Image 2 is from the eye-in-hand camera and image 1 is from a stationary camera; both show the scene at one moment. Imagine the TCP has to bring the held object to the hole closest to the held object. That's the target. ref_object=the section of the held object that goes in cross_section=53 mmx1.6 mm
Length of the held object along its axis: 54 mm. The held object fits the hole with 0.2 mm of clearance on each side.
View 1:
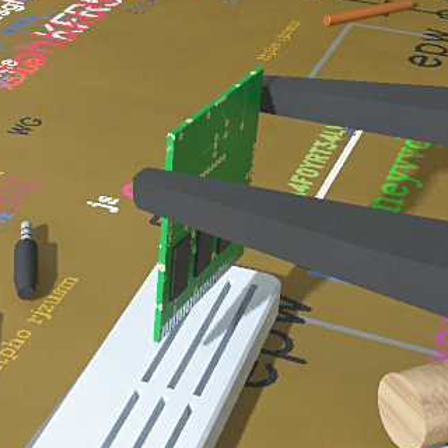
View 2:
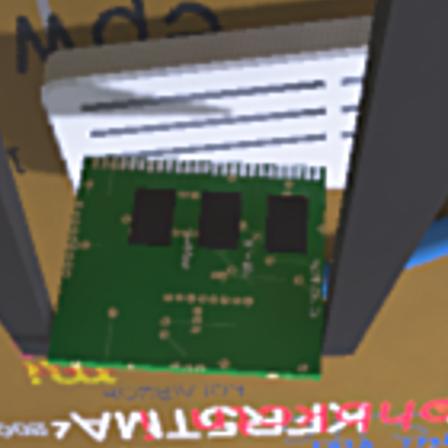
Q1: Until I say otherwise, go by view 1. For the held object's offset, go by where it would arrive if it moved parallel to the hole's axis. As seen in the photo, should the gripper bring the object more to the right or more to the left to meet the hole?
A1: It should bring it more to the right.

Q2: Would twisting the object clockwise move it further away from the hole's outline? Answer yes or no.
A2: Yes

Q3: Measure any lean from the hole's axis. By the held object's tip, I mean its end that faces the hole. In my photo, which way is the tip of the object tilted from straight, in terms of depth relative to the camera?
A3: Toward the camera

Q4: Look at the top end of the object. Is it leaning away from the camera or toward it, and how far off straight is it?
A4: Away from the camera, 3 degrees

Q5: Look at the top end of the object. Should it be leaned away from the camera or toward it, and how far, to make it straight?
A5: Toward the camera, 3 degrees
